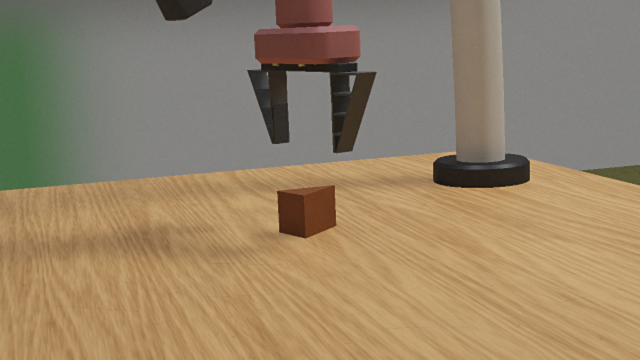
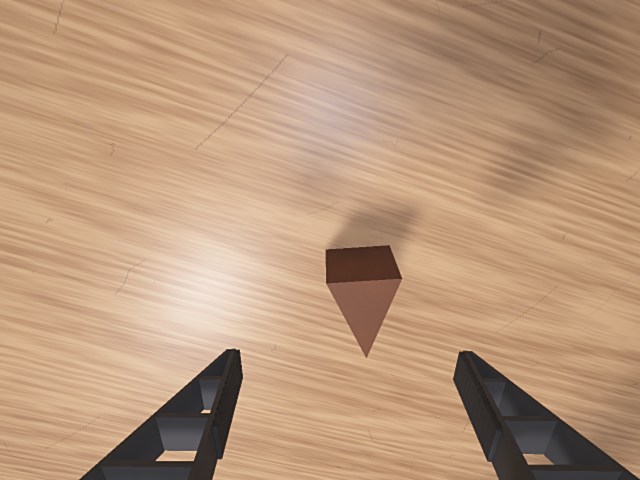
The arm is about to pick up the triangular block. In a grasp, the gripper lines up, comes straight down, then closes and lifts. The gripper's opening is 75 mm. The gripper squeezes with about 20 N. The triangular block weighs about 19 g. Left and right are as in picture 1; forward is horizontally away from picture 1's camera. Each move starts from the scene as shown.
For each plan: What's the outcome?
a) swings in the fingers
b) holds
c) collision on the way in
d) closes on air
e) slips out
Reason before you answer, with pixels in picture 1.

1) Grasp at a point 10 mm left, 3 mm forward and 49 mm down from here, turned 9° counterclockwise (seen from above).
Open fingertips: (266, 208) and (335, 219)
Their height above the table: 15 mm
Way in: clear.
The fingers overlap it by 17 mm from their tips.
Width at the pads: 30 mm
Once gripped, the pads press on it about 10° from head-on.
Weight: about 19 g
Center of mass: (306, 211), 8 mm horizontally from the middle of where it's gripped
The pads can hold that.
Answer: b

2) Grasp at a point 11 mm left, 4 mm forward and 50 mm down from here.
Open fingertips: (271, 208) and (327, 222)
Their height above the table: 14 mm
Way in: clear.
The fingers overlap it by 18 mm from their tips.
Width at the pads: 30 mm
Once gripped, the pads press on it about 10° from head-on.
Weight: about 19 g
Center of mass: (306, 211), 9 mm horizontally from the middle of where it's gripped
The pads can hold that.
Answer: b

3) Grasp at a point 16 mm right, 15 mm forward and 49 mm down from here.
Open fingertips: (307, 203) and (365, 216)
Their height above the table: 15 mm
Way in: clear.
The fingers overlap it by 17 mm from their tips.
Width at the pads: 8 mm
Once gripped, the pads press on it about 20° from head-on.
Weight: about 19 g
Center of mass: (306, 211), 21 mm horizontally from the middle of where it's gripped
The pads can hold that.
Answer: b

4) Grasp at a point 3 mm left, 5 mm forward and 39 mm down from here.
Open fingertips: (280, 193) and (338, 206)
Their height above the table: 25 mm
Way in: clear.
The fingers overlap it by 7 mm from their tips.
Width at the pads: 25 mm
Once gripped, the pads press on it about 20° from head-on.
Weight: about 19 g
Center of mass: (306, 211), 1 mm horizontally from the middle of where it's gripped
The pads can hold that.
Answer: b

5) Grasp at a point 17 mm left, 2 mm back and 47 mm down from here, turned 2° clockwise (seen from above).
Open fingertips: (264, 205) and (317, 219)
Their height above the table: 18 mm
Way in: clear.
The fingers overlap it by 14 mm from their tips.
Width at the pads: 31 mm
Once gripped, the pads press on it head-on.
Weight: about 19 g
Center of mass: (306, 211), 13 mm horizontally from the middle of where it's gripped
The pads can hold that.
Answer: b

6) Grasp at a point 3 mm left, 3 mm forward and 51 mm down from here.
Open fingertips: (282, 208) and (339, 223)
Their height above the table: 13 mm
Way in: clear.
The fingers overlap it by 18 mm from their tips.
Width at the pads: 26 mm
Once gripped, the pads press on it about 20° from head-on.
Weight: about 19 g
Center of mass: (306, 211), 1 mm horizontally from the middle of where it's gripped
The pads can hold that.
Answer: b
